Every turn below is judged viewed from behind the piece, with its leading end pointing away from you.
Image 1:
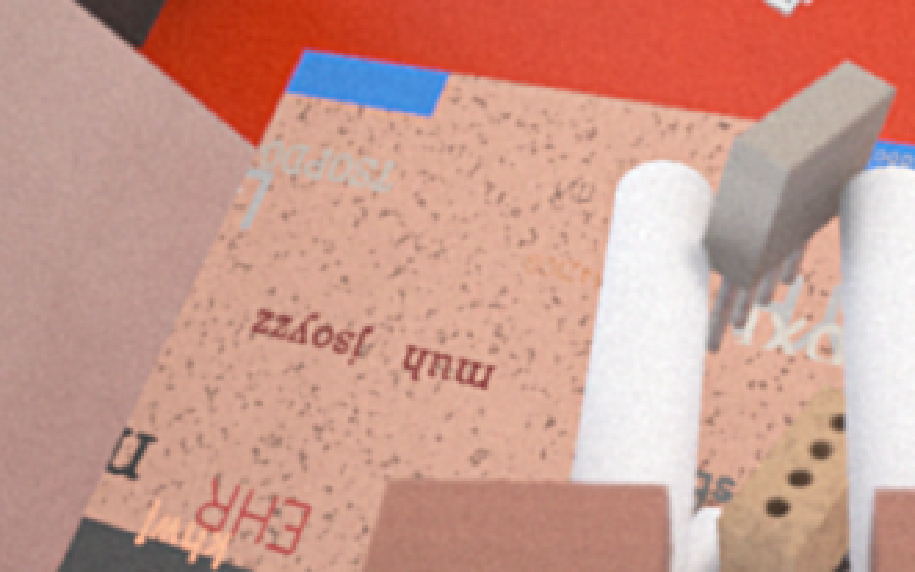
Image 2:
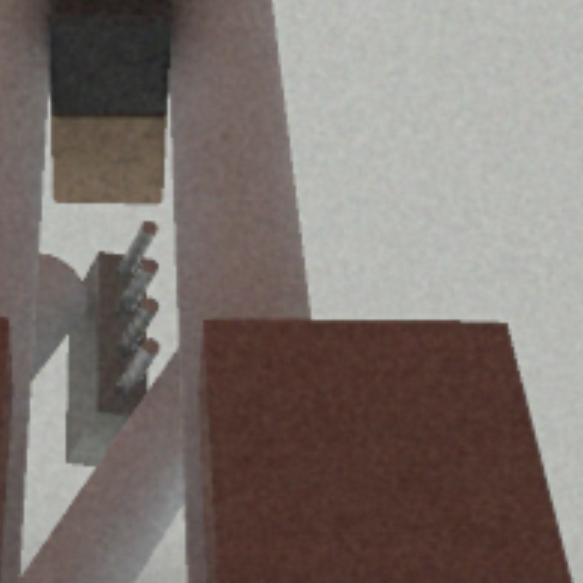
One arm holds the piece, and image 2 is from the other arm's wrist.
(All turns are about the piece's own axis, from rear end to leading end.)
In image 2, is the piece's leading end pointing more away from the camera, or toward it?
Toward
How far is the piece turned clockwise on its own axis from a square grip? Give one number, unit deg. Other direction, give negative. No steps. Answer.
31
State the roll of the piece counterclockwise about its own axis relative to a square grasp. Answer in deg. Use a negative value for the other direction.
-31
